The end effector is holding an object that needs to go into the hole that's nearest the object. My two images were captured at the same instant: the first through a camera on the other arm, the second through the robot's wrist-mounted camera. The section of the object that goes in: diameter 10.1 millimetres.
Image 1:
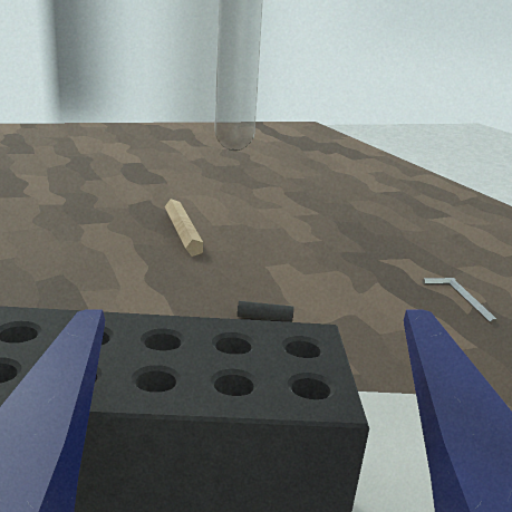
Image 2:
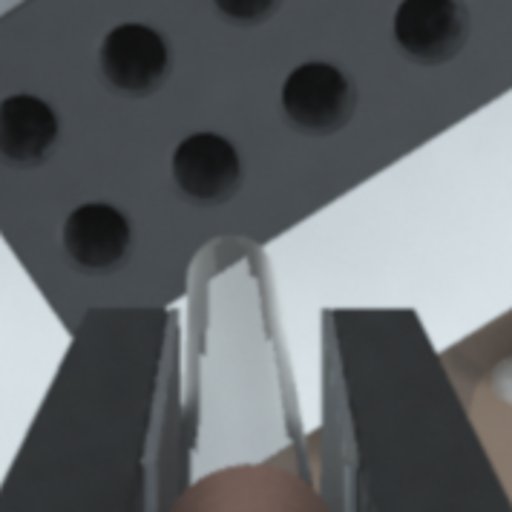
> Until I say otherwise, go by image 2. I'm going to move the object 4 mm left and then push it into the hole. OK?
Yes. It's already straight, so go ahead.
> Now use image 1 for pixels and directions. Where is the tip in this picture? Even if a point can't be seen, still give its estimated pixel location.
(234, 150)
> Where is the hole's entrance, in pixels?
(233, 342)
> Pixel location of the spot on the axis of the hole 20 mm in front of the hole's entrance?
(238, 280)
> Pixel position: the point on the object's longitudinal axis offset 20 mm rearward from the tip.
(237, 65)
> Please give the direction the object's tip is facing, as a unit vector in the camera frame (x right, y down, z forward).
[-0.06, 0.87, 0.48]
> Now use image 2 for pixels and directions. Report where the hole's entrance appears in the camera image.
(205, 167)
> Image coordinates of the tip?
(231, 267)
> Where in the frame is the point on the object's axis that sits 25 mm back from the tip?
(235, 338)
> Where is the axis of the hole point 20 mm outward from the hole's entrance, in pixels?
(202, 197)
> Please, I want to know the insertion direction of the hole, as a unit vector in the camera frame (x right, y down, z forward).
[0.00, -0.13, 0.99]
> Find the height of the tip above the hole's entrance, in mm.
55
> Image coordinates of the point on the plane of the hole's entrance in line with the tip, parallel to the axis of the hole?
(231, 165)
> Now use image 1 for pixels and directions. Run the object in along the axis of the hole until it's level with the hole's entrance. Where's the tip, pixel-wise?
(221, 338)
